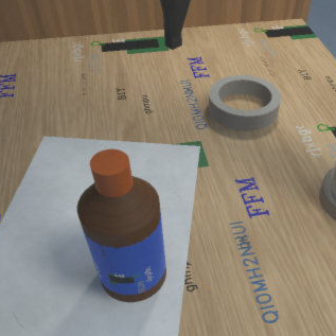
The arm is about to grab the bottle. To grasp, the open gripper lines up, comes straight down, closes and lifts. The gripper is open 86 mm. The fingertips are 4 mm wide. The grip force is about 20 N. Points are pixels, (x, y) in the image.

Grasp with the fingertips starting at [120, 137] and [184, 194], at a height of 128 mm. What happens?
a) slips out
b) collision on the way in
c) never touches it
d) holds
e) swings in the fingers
c
